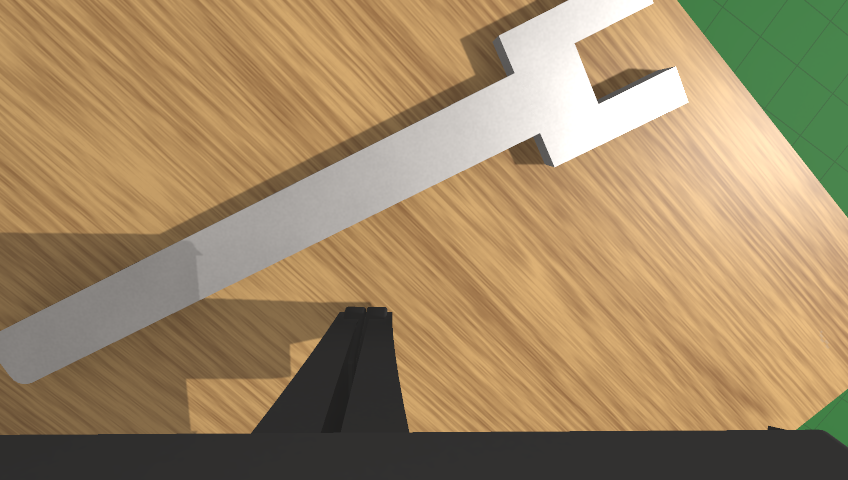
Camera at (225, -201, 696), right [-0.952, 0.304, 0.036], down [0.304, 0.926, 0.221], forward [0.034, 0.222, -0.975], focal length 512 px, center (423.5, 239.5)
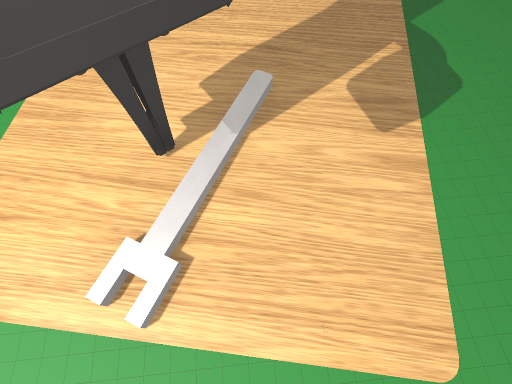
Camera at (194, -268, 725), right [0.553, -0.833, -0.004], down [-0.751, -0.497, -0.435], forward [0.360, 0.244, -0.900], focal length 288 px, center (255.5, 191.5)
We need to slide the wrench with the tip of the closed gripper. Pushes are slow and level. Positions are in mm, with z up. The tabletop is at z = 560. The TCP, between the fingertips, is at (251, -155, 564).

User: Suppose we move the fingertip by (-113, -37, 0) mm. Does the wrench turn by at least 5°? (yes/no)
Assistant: no
